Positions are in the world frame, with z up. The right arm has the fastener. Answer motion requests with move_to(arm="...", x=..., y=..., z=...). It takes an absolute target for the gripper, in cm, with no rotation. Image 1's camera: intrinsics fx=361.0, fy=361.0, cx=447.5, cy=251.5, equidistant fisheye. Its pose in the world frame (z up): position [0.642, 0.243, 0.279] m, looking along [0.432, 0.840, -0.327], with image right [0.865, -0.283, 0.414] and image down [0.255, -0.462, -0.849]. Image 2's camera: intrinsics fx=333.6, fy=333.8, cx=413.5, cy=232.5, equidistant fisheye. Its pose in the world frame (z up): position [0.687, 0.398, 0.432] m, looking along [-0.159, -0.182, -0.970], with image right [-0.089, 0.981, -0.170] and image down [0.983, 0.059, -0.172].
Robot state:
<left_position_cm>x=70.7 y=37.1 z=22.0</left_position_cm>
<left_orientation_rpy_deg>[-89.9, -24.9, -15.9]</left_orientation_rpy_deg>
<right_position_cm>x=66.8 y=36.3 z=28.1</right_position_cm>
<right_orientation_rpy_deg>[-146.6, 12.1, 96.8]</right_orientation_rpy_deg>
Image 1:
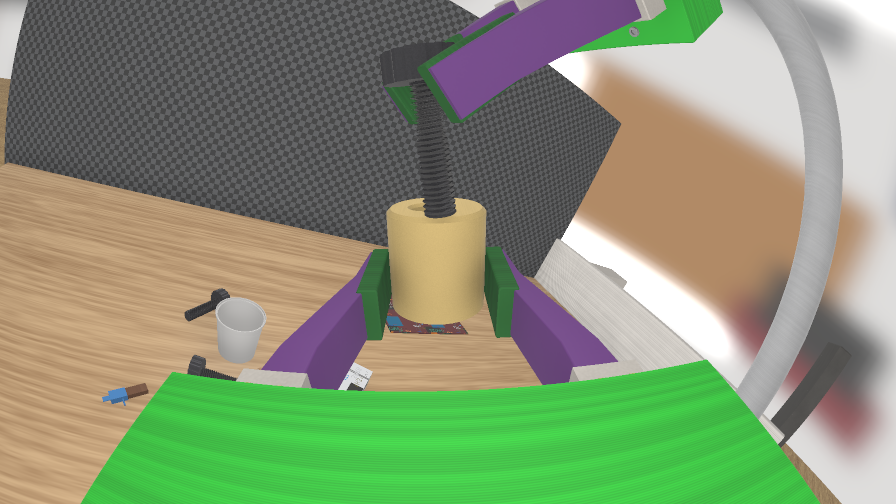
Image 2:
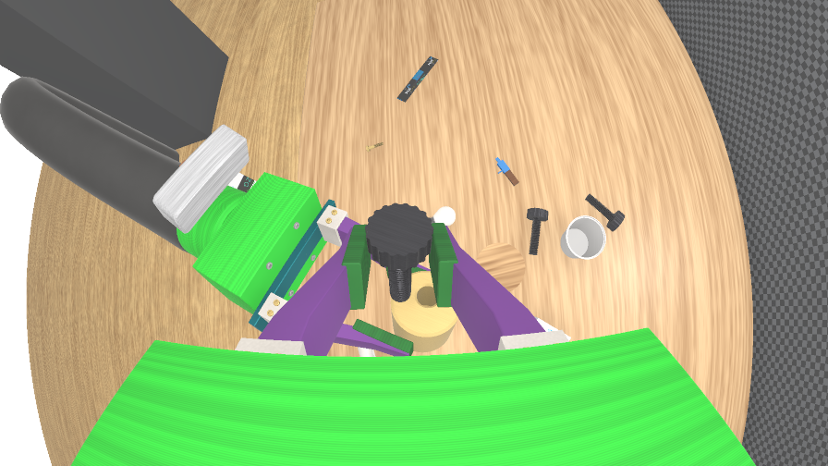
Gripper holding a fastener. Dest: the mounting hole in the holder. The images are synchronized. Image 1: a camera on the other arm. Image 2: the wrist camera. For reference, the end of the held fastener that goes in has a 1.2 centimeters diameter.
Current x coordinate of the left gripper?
70.7 cm

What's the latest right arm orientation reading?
[-146.6, 12.1, 96.8]

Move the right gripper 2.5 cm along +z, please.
move_to(arm="right", x=66.8, y=36.3, z=30.6)
